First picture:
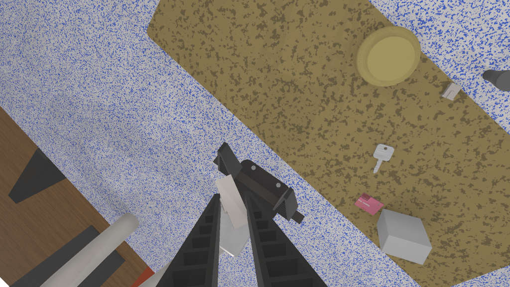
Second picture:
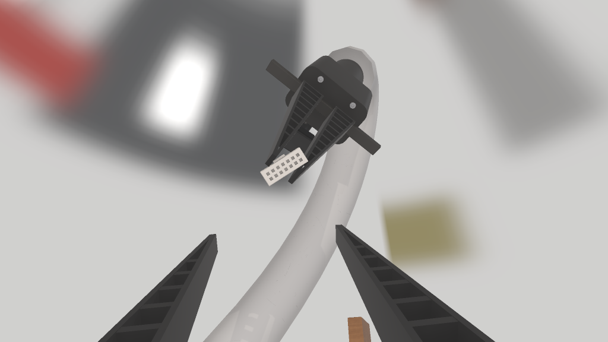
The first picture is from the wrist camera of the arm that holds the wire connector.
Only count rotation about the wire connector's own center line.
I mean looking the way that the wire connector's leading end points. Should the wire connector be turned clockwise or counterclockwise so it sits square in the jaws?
clockwise
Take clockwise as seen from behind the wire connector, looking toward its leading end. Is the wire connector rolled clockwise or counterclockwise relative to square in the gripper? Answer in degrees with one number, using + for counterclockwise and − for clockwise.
20
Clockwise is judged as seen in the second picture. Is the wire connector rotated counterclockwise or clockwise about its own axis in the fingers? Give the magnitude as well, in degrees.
clockwise, 20°
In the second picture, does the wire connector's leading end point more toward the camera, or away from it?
toward
